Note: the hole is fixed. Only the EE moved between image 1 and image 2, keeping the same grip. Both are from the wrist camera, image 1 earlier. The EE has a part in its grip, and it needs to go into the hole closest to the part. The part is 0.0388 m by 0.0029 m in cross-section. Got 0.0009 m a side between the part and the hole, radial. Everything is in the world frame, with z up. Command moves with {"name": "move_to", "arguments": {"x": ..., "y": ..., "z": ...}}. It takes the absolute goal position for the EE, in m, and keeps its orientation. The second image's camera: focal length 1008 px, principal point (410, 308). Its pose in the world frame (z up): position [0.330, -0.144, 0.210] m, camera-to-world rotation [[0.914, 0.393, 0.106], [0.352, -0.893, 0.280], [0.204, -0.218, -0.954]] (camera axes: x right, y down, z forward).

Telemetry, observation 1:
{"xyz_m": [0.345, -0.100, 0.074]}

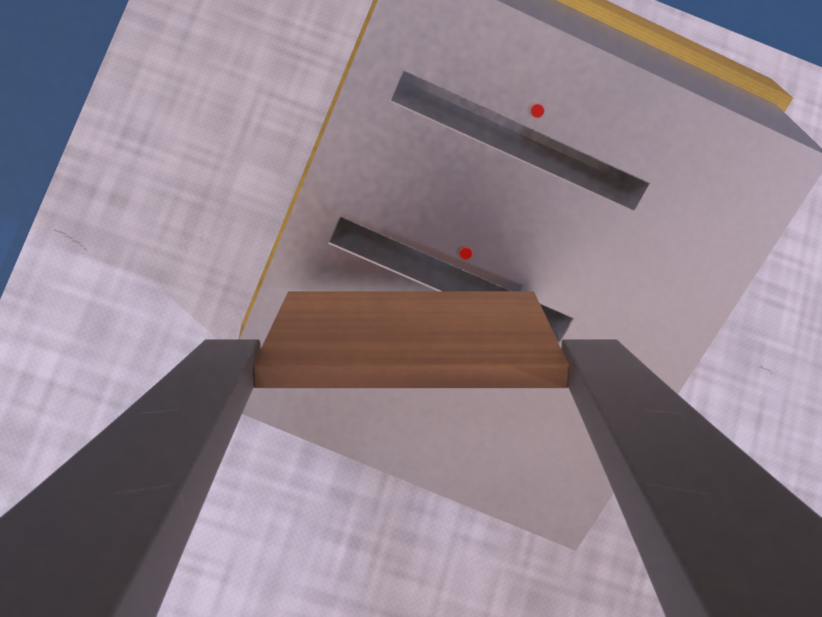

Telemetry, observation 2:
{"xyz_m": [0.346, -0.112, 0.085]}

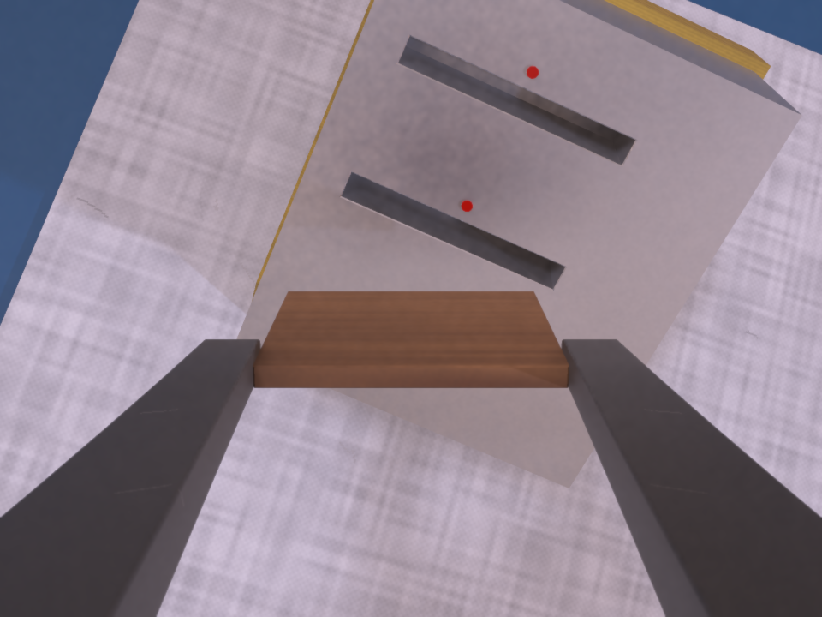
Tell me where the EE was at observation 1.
[0.345, -0.100, 0.074]
